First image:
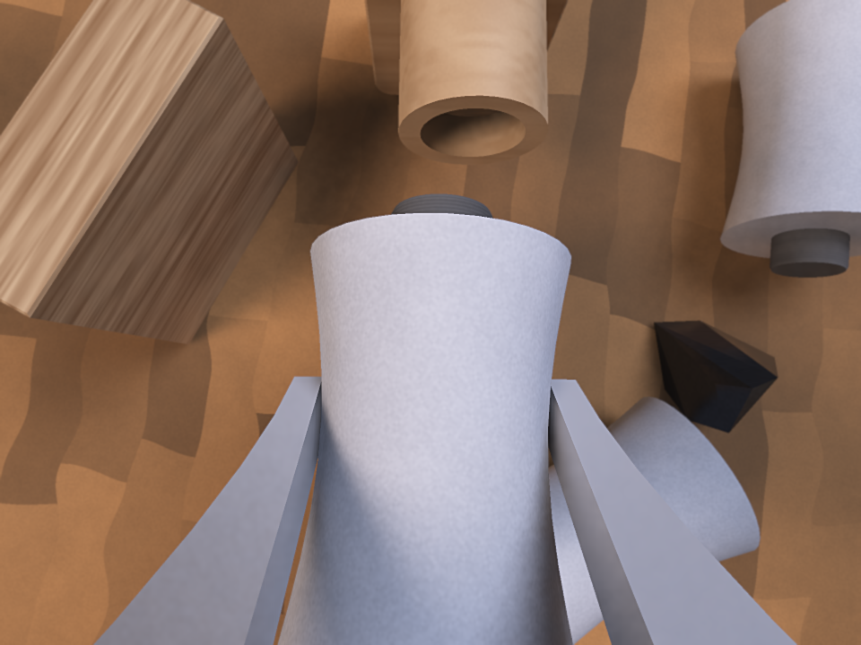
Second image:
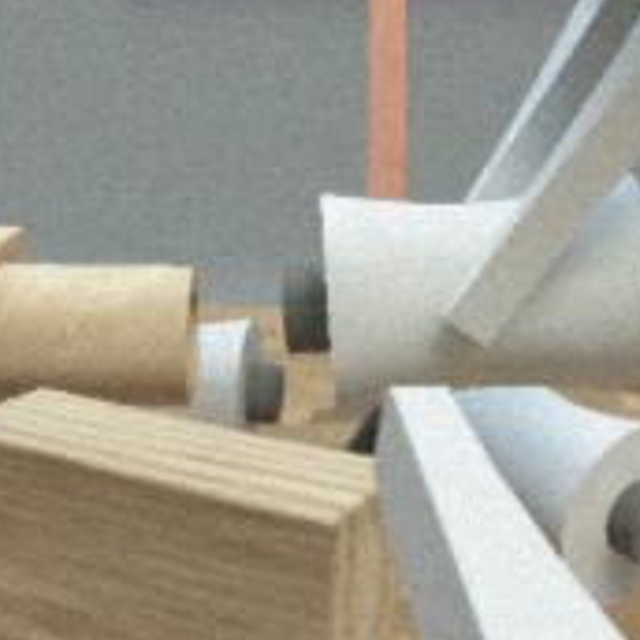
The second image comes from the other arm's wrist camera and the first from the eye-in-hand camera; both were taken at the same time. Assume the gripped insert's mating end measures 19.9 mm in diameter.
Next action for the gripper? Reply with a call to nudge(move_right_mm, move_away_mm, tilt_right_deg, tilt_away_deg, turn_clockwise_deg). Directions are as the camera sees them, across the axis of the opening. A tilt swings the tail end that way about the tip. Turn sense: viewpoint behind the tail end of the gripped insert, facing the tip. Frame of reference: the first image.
nudge(6.2, 9.2, 1, 6, 0)

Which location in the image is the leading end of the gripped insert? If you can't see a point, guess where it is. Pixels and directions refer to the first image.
(441, 215)

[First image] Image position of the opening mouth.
(472, 134)

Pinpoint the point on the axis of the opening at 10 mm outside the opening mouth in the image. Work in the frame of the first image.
(472, 179)

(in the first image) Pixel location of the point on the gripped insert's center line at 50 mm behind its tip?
(432, 481)

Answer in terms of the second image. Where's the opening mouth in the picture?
(193, 337)

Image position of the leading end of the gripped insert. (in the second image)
(285, 309)

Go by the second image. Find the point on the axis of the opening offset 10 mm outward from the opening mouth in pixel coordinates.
(237, 338)

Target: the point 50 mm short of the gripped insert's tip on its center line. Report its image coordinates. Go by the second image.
(512, 293)

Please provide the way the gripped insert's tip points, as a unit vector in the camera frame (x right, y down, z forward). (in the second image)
[-0.98, 0.07, 0.20]

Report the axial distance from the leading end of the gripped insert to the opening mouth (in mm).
21 mm

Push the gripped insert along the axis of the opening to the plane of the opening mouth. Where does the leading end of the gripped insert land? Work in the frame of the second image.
(190, 307)

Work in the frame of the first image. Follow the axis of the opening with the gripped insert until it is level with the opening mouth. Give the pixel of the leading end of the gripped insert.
(442, 114)

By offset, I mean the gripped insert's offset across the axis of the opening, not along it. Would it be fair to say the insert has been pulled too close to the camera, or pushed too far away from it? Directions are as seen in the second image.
pulled

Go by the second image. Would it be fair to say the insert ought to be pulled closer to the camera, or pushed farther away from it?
pushed
